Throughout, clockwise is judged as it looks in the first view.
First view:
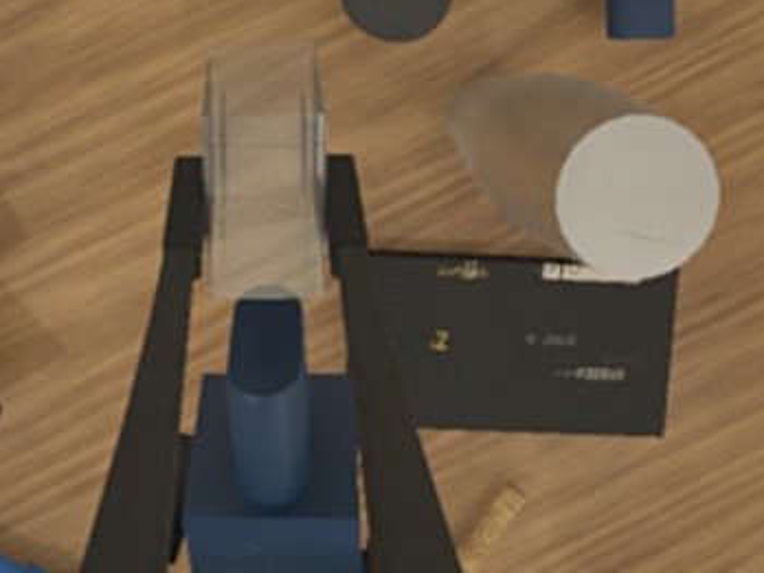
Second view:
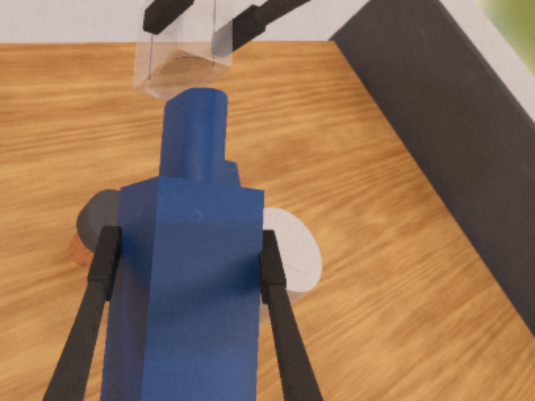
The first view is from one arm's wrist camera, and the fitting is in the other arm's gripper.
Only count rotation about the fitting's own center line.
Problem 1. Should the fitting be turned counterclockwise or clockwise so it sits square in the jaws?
Clockwise
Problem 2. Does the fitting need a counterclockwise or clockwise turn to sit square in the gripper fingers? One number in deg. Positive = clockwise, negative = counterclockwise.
25
